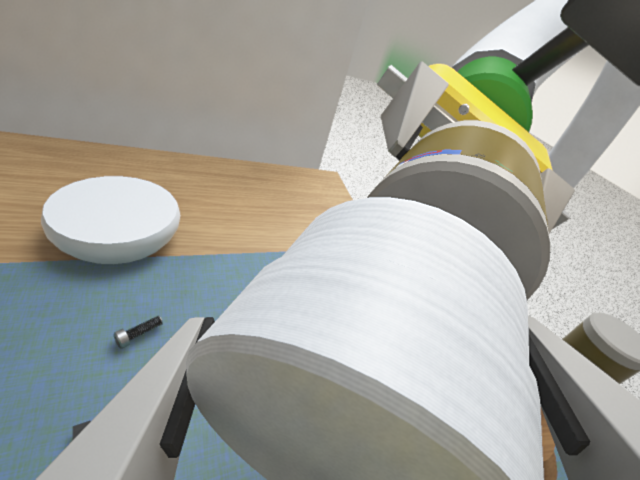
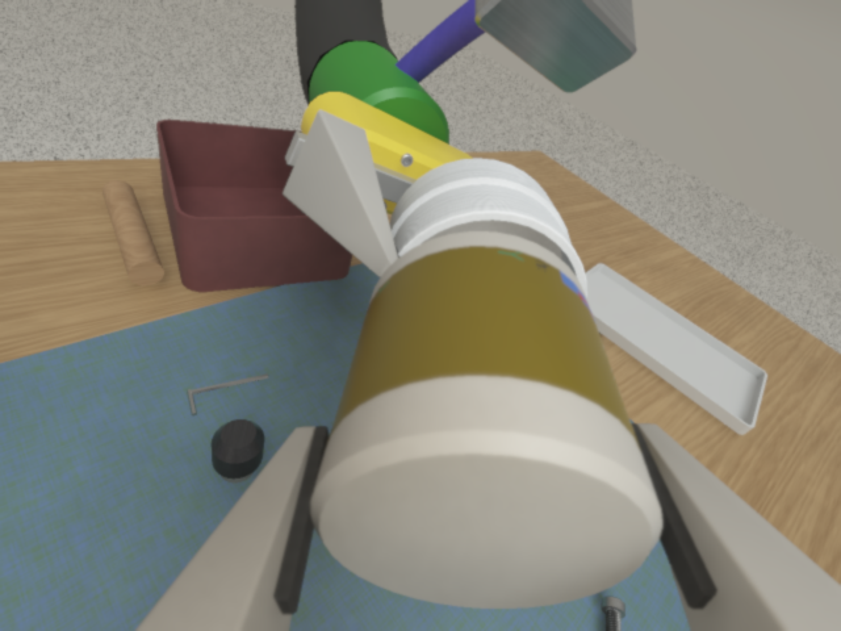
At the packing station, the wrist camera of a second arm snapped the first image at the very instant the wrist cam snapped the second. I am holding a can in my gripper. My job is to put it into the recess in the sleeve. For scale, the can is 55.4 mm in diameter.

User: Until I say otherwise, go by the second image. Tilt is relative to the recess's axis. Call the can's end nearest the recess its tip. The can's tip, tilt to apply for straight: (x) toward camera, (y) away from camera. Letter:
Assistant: y
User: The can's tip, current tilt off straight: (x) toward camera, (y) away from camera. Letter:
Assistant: x
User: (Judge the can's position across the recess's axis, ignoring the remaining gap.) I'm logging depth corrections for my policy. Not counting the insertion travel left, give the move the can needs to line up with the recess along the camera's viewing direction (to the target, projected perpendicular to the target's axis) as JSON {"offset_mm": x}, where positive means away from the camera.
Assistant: {"offset_mm": 8.5}
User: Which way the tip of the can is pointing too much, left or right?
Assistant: It points too much to the right.
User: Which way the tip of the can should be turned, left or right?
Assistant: It should be turned to the left.
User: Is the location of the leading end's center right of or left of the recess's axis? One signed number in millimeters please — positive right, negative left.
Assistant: -2.7
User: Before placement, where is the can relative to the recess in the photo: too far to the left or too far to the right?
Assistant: It's too far to the left.
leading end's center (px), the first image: [439, 253]
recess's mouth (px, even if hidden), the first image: [396, 296]
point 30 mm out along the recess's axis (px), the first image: [420, 236]
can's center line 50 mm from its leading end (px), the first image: [462, 191]
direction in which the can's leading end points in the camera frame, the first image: [-0.44, 0.46, -0.77]
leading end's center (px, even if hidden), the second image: [475, 322]
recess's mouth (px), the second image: [483, 308]
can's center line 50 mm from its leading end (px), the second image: [479, 512]
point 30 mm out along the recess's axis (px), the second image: [495, 377]
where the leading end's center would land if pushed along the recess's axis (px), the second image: [470, 286]
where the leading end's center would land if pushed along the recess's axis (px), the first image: [427, 294]
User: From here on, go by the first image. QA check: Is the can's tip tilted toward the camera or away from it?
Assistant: The tip is tilted 5° toward the camera.
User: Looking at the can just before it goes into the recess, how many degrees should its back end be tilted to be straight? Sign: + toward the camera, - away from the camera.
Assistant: +5°
